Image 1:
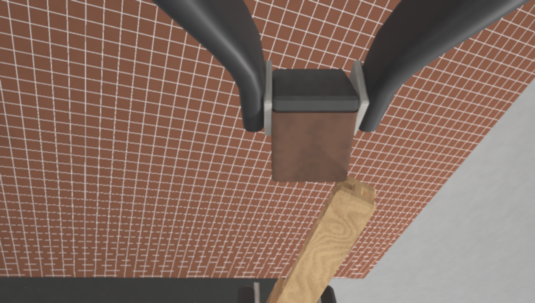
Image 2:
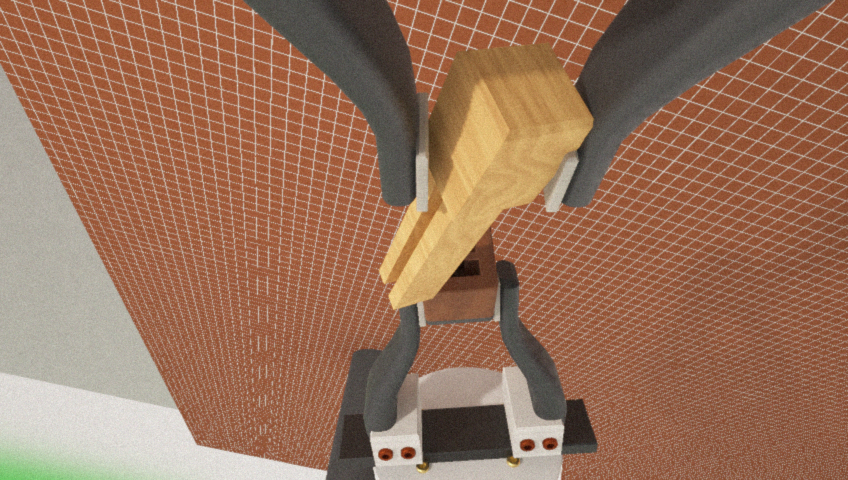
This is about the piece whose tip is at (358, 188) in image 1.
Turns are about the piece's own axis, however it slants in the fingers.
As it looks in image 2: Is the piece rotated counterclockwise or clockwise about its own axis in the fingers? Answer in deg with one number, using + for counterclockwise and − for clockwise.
22.0
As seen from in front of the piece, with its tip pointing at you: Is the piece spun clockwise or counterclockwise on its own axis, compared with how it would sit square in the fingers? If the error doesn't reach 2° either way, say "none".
Clockwise
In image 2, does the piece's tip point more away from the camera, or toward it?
Away
